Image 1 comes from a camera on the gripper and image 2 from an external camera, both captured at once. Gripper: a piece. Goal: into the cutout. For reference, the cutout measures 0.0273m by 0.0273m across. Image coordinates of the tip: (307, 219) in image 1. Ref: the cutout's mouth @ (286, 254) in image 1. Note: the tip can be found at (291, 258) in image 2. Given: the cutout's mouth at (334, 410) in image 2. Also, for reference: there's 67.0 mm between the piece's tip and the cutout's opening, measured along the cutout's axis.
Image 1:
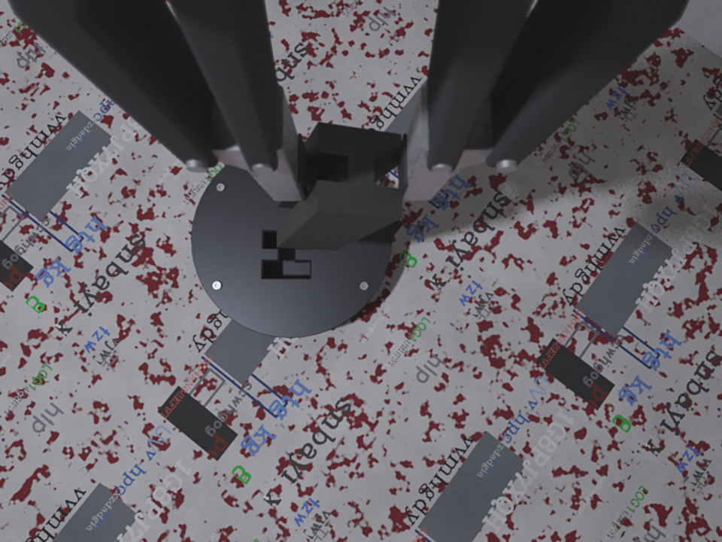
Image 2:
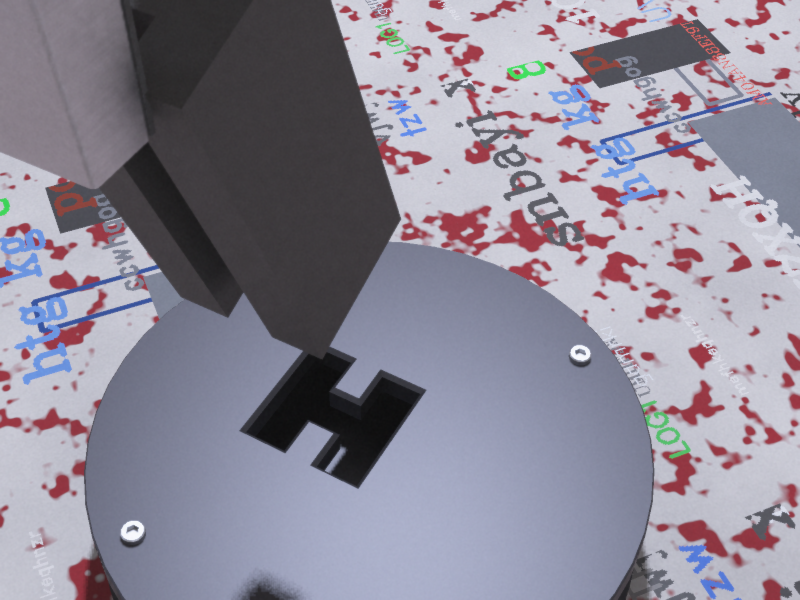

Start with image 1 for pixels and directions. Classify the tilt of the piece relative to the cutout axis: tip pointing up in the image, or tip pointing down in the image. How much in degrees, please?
0°
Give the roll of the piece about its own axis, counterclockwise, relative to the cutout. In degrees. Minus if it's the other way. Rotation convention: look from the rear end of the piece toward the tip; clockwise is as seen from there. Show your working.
Across its tip, its midline runs from (307, 249) to (307, 189)
Matched to the cutout, that would run from (307, 249) to (308, 189)
So it's rolled about 0°
So: 0
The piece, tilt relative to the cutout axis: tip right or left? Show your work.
Tip at (307, 219)
50 mm back along its center line: (341, 188)
If it were straight, that would be at (292, 185)
The difference has a component of 48.6 px right
At about 2.96 px/mm, that's 48.6 / 2.96 = 16.4 mm
Its rear end leans asin(16.4 / 50) = 19° that way, so its tip points left
So: left
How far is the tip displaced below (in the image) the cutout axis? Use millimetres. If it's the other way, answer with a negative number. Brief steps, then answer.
Tip at (307, 219), cutout at (286, 254)
Gap along the axis ≈ 67.0 mm
Pushed straight in, it lands at (318, 244)
Its miss has a component of 9.5 px up in the image
Scale that way ≈ 1.68 px/mm
Offset = 9.5 / 1.68 = 5.7 mm
So: -5.7
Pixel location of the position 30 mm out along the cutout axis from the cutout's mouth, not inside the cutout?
(278, 245)
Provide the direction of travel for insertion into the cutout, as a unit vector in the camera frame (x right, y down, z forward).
[-0.02, 0.11, 0.99]
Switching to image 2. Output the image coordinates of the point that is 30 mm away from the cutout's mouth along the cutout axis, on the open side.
(329, 318)
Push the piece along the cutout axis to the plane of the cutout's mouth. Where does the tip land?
(309, 486)
